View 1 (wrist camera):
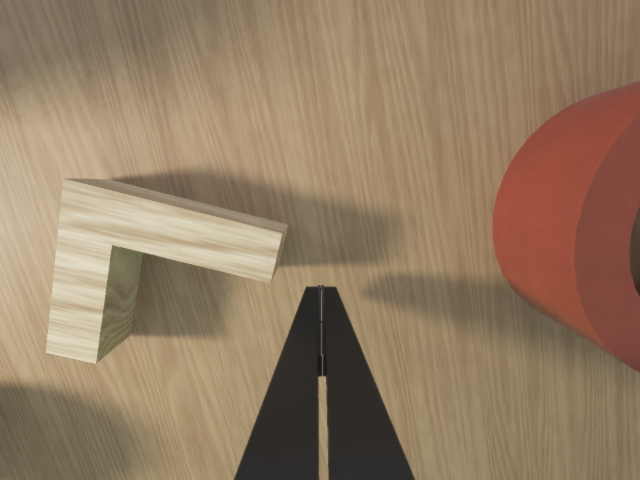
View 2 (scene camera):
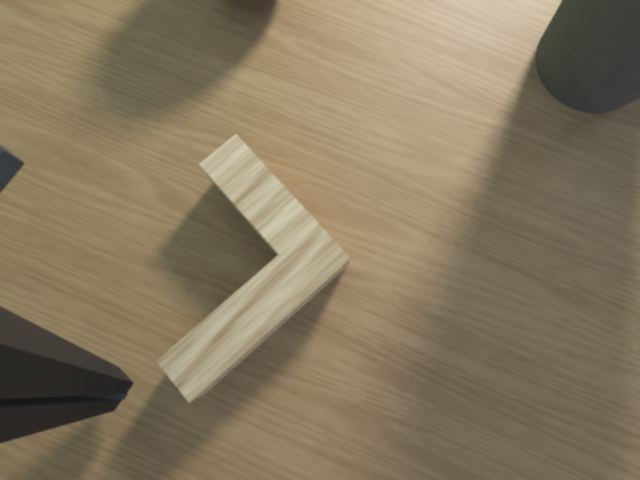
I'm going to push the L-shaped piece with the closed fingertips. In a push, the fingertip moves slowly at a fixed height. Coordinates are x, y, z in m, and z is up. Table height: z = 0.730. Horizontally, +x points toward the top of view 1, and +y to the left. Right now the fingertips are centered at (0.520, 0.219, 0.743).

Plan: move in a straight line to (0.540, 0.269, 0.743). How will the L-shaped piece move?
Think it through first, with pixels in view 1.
The push goes from (321, 294) to (206, 251).
In view 1, it goes mostly left.
The center of mass is at (150, 252).
The push's line passes above the center of mass.
Pushing left, above the center of mass, turns it counterclockwise.
Answer: It slides, and turns counterclockwise by about 10° (seen from above).

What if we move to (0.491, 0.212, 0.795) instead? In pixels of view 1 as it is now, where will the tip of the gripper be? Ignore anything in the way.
(345, 449)

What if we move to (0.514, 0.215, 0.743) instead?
(329, 308)

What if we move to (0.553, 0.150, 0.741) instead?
(481, 219)
